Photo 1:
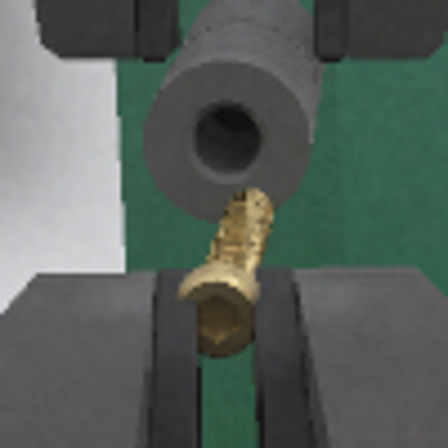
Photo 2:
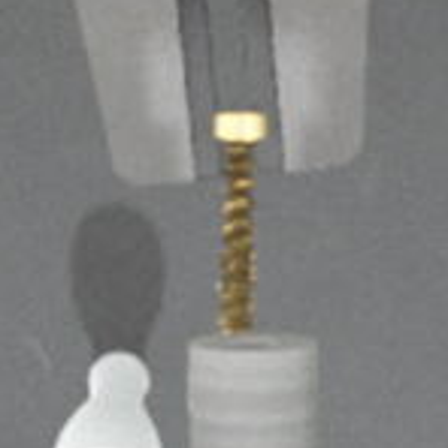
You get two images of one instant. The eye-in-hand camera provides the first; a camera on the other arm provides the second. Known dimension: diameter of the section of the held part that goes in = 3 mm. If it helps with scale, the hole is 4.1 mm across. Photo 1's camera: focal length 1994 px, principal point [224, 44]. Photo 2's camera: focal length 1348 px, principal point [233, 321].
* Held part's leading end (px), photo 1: [250, 211]
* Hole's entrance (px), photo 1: [226, 143]
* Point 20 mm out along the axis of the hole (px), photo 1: [195, 241]
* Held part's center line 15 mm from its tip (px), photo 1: [223, 297]
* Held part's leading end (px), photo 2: [235, 331]
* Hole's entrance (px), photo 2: [252, 341]
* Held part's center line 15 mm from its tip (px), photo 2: [239, 151]
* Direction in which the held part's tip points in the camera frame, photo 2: [-0.02, 0.99, 0.12]
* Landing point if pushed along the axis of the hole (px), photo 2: [235, 333]
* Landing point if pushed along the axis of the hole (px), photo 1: [250, 210]

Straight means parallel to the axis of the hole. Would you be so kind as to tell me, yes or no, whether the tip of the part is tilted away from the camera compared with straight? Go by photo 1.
No

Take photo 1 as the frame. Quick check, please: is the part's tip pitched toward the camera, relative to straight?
Yes

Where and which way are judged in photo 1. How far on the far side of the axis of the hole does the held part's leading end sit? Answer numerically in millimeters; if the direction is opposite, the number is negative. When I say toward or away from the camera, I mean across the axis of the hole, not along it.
3.7

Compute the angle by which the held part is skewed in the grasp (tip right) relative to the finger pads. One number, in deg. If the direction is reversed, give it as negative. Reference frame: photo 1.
7

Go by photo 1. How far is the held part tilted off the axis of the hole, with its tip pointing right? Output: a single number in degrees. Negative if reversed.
1
